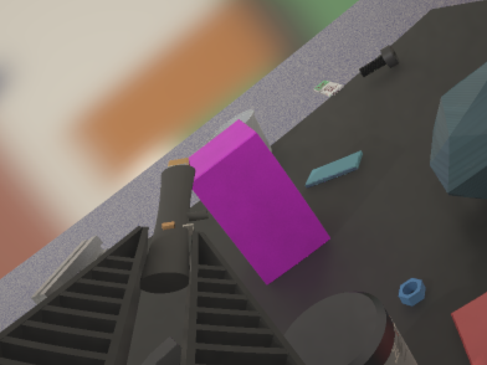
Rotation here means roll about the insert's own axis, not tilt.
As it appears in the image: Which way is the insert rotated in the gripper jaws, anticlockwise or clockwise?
Anticlockwise
